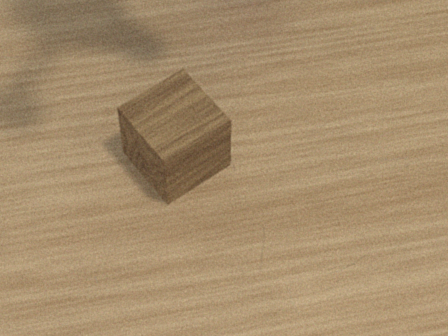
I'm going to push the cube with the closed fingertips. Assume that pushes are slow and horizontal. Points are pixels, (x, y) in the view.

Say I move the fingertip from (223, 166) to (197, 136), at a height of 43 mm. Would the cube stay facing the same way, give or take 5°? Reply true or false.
false
